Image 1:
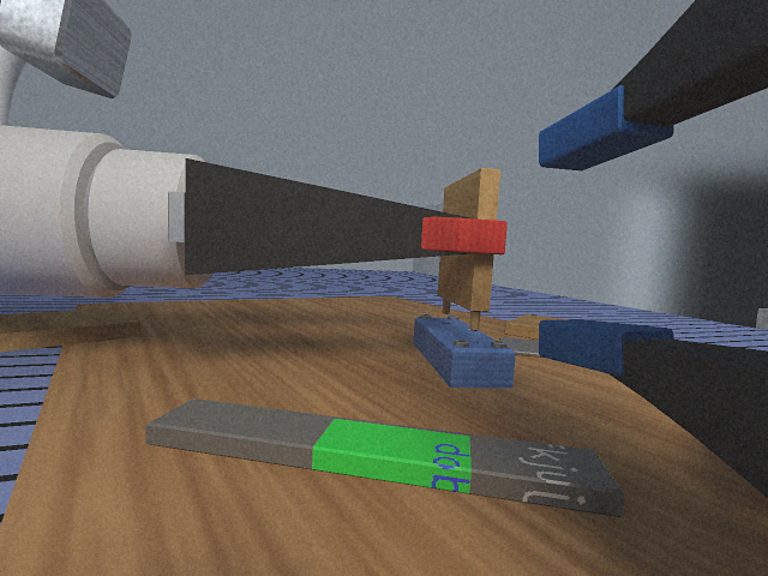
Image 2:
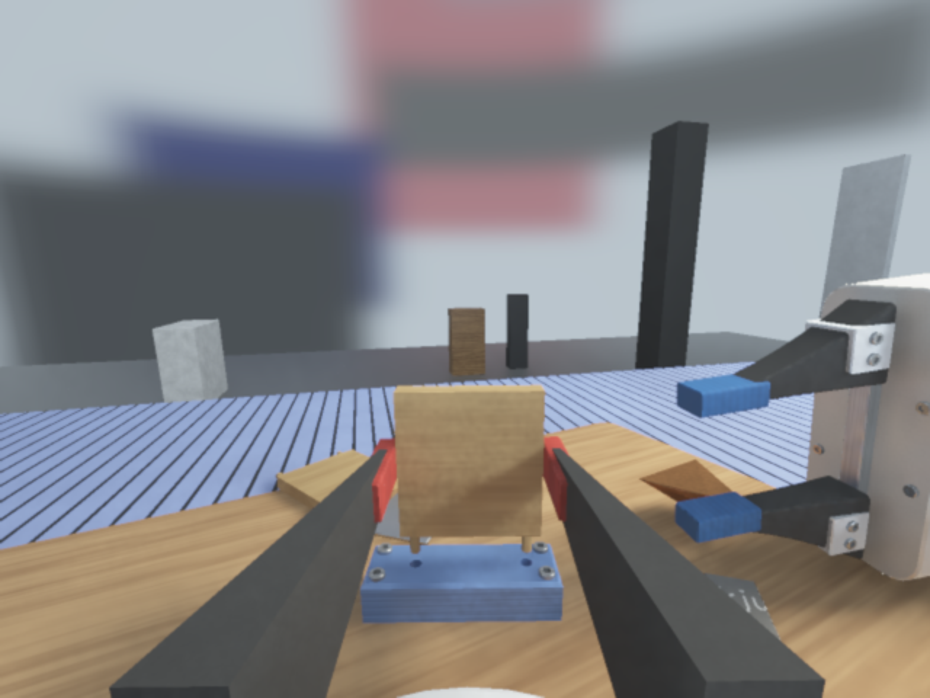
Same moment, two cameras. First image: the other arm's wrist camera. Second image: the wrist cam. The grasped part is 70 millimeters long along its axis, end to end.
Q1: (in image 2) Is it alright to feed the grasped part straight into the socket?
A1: Yes. It's lined up and straight, so slide it straight in.

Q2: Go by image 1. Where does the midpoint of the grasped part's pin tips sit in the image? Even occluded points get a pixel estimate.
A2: [458, 321]

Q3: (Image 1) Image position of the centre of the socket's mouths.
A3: [457, 331]

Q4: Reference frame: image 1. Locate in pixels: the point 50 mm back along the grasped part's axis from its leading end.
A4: [465, 220]

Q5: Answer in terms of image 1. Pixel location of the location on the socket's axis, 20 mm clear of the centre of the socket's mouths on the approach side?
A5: [460, 292]

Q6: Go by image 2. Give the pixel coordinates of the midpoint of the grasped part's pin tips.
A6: [470, 551]

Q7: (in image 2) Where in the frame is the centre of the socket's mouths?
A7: [471, 562]

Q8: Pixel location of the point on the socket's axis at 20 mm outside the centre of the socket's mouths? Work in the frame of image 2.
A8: [470, 519]

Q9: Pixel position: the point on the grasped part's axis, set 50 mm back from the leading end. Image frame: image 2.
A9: [469, 437]

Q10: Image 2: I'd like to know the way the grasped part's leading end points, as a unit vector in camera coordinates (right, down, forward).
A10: [0.01, 0.98, 0.21]

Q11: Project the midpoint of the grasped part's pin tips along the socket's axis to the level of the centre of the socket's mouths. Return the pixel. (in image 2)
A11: [471, 562]

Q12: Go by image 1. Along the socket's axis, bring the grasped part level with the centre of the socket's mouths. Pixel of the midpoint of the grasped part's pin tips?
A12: [457, 331]

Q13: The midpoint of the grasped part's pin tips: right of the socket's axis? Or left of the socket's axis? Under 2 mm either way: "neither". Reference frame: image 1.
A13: neither
